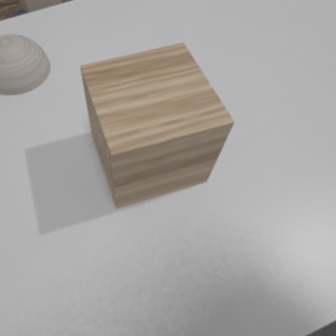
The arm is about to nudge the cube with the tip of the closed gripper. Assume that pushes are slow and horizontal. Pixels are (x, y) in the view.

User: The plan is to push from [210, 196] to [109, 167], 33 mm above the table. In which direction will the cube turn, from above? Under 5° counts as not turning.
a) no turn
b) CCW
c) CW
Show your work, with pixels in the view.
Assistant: In the view, it goes mostly left.
The center of mass is at [148, 128].
The push's line passes below the center of mass.
Pushing left, below the center of mass, turns it clockwise.
Answer: c
